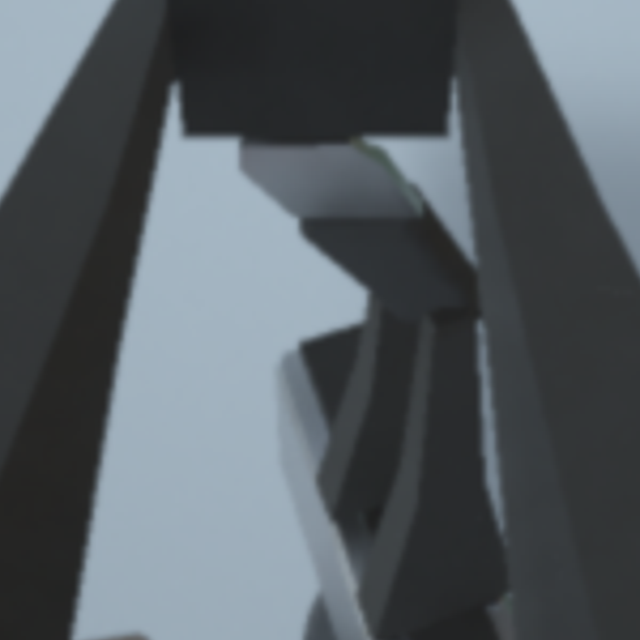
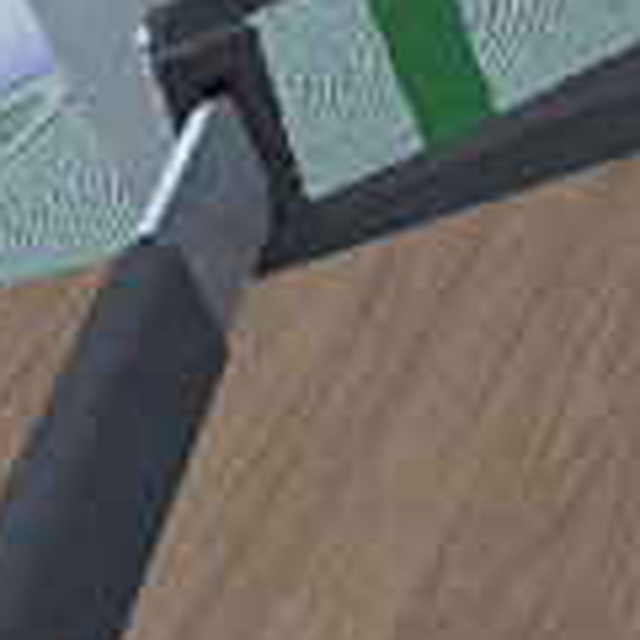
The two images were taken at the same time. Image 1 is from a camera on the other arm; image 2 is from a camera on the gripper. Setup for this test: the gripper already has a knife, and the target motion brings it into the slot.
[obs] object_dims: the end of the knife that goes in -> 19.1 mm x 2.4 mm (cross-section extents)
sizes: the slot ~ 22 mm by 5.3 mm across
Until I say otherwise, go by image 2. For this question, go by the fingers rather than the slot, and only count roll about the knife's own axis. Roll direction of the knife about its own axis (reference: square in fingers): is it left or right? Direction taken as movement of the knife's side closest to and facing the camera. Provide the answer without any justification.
left
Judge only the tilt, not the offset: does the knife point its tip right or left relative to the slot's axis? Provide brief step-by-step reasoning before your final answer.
Tip at x=245, y=141
50 mm back along its center line: x=147, y=368
If it were straight, that would be at x=313, y=222
The difference has a component of 150.9 px left
At about 9.07 px/mm, that's 150.9 / 9.07 = 16.6 mm
Its rear end leans asin(16.6 / 50) = 19° that way, so its tip points right
Answer: right
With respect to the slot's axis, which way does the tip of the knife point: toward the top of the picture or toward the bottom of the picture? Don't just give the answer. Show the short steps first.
Tip at x=245, y=141
50 mm back along its center line: x=147, y=368
If it were straight, that would be at x=313, y=222
The difference has a component of 159.9 px toward the bottom of the picture
At about 8.95 px/mm, that's 159.9 / 8.95 = 17.9 mm
Its rear end leans asin(17.9 / 50) = 21° that way, so its tip points toward the top of the picture
Answer: up
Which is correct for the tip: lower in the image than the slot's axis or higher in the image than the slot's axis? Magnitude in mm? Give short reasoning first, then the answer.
Tip at x=245, y=141, slot at x=240, y=153
Gap along the axis ≈ 7.1 mm
Pushed straight in, it lands at x=238, y=132
Its miss has a component of 21.6 px toward the top of the picture
Scale that way ≈ 7.4 px/mm
Offset = 21.6 / 7.4 = 2.9 mm
Answer: higher, 2.9 mm
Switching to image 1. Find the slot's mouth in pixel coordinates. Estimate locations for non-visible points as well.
x=317, y=97
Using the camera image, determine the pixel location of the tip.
x=294, y=141
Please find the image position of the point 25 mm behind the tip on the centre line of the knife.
x=339, y=190
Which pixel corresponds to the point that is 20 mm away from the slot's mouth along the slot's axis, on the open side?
x=319, y=207
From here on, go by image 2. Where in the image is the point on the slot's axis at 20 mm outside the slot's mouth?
x=262, y=181
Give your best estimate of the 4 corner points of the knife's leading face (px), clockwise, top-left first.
x=221, y=97, x=229, y=94, x=269, y=183, x=261, y=186
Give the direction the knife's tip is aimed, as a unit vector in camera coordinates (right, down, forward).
[0.30, -0.70, 0.65]
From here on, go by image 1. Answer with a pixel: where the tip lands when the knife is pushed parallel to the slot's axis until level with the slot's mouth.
x=292, y=100
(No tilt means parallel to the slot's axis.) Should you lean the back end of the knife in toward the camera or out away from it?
toward
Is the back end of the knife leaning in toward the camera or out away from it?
away
